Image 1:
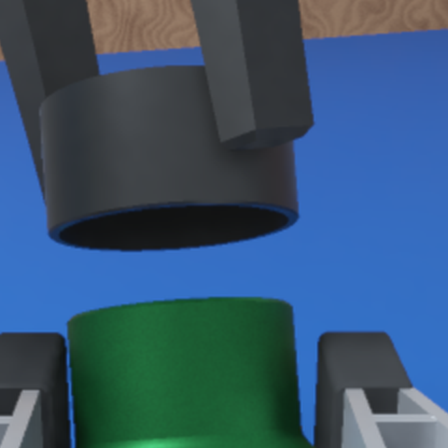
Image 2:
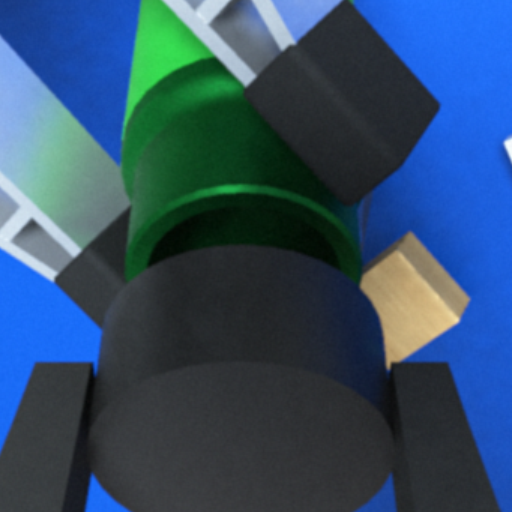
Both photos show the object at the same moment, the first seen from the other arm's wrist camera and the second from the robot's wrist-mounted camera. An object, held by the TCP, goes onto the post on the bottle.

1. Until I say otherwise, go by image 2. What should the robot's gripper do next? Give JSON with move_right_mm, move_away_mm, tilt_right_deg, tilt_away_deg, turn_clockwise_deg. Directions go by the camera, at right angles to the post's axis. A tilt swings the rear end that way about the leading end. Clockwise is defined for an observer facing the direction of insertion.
{"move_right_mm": 0.0, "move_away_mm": 0.0, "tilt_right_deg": 0, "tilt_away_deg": 0, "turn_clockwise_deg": 0}
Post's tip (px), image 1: (179, 311)
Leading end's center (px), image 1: (173, 229)
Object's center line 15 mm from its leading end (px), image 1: (166, 122)
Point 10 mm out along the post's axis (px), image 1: (174, 239)
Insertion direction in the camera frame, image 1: [0.07, 1.00, -0.04]
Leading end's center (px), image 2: (242, 345)
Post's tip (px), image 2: (243, 279)
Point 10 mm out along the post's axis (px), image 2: (243, 336)
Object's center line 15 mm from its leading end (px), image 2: (241, 444)
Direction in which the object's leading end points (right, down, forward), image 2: [0.00, -0.75, 0.66]
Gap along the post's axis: 11.4 mm
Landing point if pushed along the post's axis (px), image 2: (243, 279)
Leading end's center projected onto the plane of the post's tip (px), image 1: (179, 311)
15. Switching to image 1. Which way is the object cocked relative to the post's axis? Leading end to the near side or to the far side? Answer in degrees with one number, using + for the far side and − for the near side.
0.0
